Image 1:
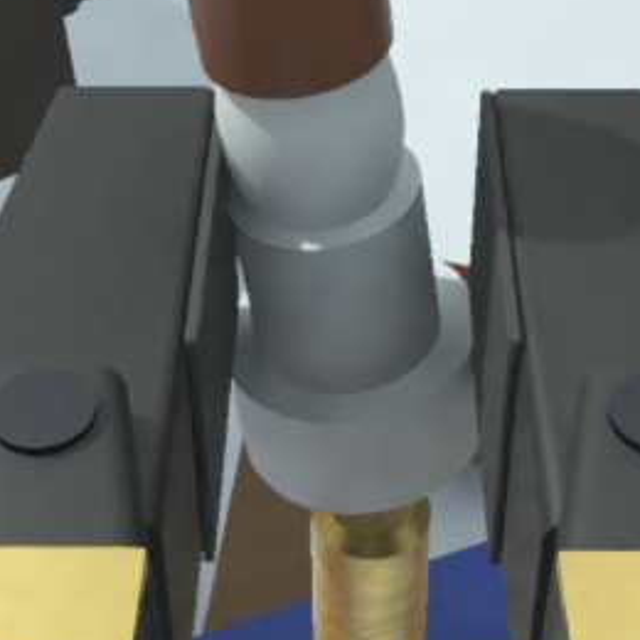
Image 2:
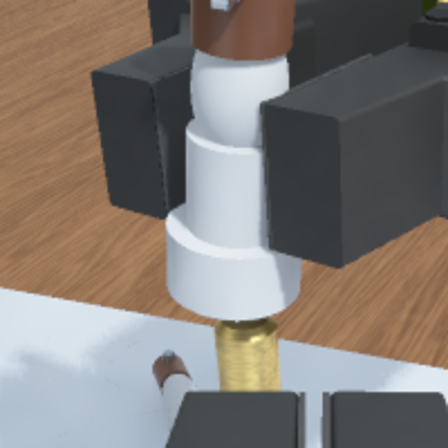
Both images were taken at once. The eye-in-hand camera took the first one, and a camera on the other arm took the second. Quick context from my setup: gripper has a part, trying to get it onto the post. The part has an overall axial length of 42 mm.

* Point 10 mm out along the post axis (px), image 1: [373, 396]
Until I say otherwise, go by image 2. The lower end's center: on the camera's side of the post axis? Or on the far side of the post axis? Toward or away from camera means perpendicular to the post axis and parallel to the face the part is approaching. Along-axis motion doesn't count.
Camera's side
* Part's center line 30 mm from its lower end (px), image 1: [297, 42]
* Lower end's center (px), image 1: [366, 419]
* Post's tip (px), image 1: [371, 500]
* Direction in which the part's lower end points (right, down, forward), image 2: [-0.07, 0.78, 0.62]
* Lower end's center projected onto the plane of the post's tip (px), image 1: [365, 476]
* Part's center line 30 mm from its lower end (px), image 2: [241, 41]
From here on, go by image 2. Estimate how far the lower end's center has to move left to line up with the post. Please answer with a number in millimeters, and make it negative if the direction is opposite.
-1.0
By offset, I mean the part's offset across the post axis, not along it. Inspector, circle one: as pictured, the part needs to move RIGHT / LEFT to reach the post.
Right
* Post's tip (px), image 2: [244, 318]
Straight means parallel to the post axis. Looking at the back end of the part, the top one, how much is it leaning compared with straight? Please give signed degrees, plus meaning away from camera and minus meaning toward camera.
-5°
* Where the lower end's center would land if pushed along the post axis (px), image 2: [237, 326]
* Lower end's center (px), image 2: [233, 285]
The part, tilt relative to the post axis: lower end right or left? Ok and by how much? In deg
Left, 6 degrees
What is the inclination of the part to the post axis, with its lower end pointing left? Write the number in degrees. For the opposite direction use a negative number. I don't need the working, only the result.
6
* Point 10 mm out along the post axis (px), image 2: [239, 246]
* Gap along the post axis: 5.7 mm
